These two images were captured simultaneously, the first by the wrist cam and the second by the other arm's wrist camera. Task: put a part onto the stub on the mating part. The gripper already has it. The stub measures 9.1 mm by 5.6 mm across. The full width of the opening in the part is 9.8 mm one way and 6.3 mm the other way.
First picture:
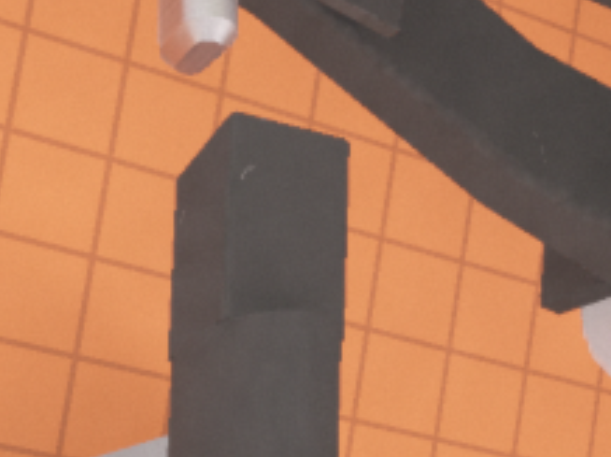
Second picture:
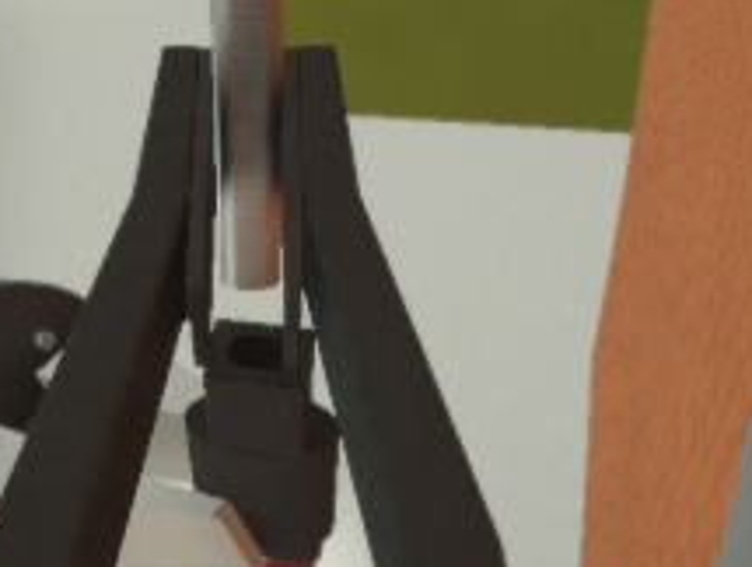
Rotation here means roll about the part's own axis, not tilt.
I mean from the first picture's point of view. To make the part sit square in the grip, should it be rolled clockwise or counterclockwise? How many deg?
26° counterclockwise
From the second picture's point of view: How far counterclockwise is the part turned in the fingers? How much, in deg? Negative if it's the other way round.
26
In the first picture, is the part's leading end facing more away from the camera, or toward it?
away
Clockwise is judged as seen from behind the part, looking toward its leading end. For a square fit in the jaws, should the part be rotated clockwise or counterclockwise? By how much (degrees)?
26° counterclockwise
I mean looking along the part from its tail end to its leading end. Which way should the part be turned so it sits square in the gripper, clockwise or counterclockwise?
counterclockwise
